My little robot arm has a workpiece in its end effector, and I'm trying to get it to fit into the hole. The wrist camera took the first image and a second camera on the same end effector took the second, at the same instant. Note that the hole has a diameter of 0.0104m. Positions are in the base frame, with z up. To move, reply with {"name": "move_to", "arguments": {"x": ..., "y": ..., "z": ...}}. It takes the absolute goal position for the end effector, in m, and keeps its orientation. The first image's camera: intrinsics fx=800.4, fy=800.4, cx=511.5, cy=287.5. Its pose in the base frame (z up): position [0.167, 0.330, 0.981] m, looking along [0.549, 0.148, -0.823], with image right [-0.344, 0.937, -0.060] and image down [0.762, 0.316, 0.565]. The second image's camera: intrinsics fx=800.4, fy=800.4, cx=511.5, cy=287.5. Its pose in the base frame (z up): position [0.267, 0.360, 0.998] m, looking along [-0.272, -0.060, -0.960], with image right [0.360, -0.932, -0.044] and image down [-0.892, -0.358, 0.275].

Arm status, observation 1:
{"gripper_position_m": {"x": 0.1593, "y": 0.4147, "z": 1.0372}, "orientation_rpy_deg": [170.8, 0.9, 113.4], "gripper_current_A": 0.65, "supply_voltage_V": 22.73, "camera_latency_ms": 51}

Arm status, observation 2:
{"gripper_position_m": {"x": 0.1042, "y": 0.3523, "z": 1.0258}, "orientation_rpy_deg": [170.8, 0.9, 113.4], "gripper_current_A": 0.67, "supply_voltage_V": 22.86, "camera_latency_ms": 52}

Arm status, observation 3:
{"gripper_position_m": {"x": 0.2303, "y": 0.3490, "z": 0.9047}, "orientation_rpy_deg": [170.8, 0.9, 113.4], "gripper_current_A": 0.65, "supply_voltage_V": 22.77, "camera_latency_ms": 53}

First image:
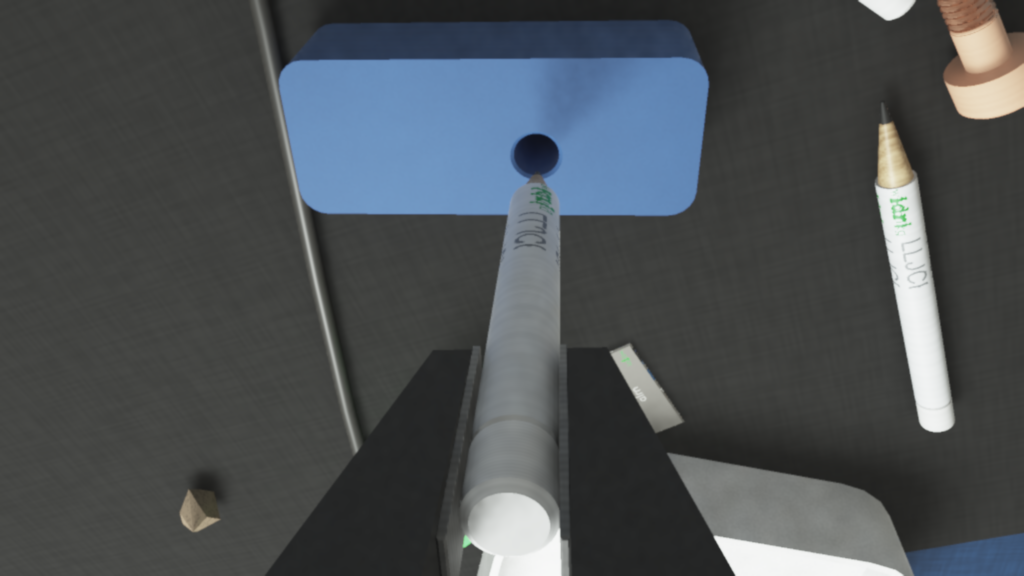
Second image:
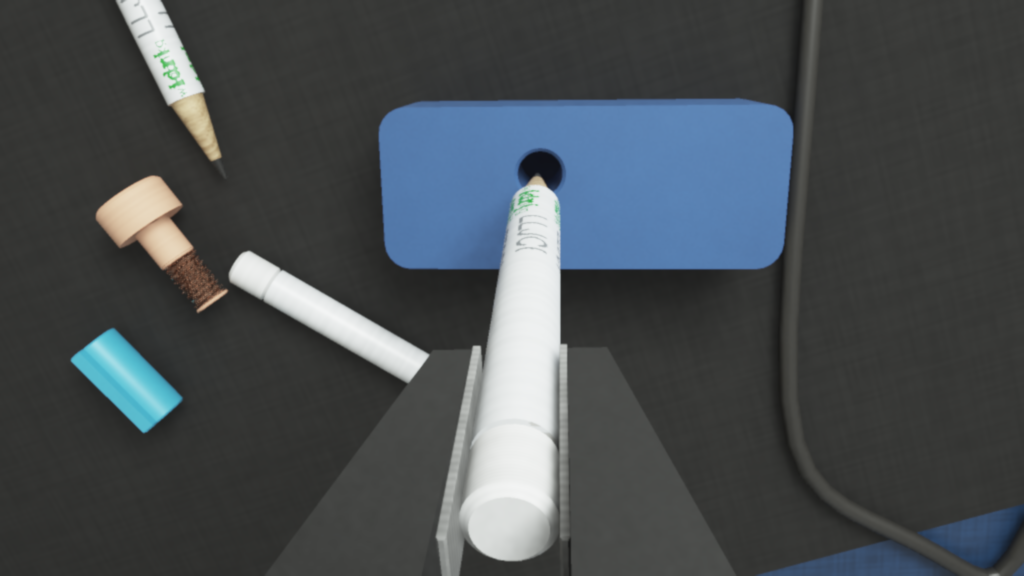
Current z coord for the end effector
0.9047 m
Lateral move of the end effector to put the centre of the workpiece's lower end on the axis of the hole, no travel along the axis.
{"name": "move_to", "arguments": {"x": 0.2298, "y": 0.3483, "z": 0.9047}}
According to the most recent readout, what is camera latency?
53 ms
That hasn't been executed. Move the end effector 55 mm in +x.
{"name": "move_to", "arguments": {"x": 0.2853, "y": 0.3490, "z": 0.9047}}
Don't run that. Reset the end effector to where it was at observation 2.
{"name": "move_to", "arguments": {"x": 0.1042, "y": 0.3523, "z": 1.0258}}
